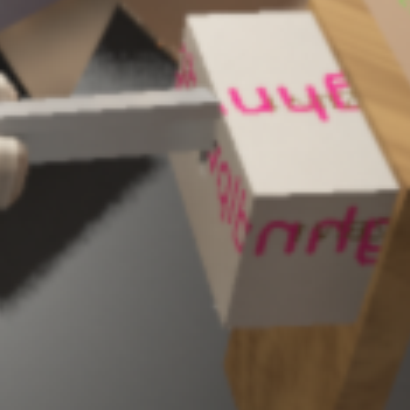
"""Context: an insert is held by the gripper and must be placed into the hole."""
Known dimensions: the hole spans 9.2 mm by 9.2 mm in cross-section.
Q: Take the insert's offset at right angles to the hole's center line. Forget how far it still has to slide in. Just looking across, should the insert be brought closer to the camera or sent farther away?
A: farther away
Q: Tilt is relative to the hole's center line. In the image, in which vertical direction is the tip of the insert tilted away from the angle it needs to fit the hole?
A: Up
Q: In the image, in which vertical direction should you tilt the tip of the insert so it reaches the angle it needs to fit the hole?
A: Down
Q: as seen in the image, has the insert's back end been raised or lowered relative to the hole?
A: it's been lowered.
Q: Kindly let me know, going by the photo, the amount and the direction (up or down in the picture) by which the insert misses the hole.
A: Up, 4 mm
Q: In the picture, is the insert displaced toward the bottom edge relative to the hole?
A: No
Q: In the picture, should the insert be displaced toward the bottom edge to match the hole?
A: Yes
